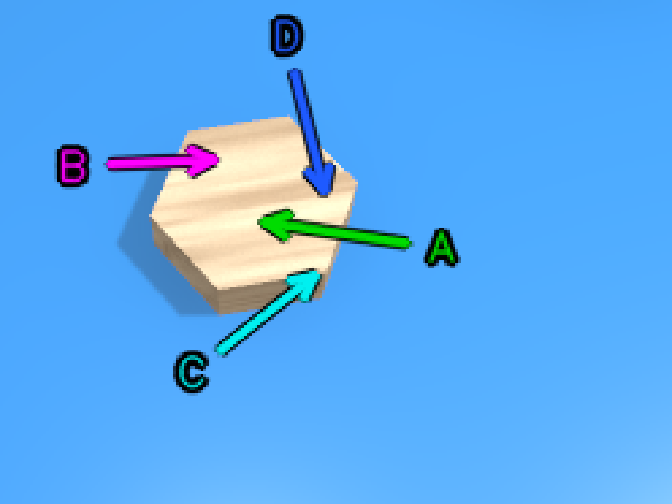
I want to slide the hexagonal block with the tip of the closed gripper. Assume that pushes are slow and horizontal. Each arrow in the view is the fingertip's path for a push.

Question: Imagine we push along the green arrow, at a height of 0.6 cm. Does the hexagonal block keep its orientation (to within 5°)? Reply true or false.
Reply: true
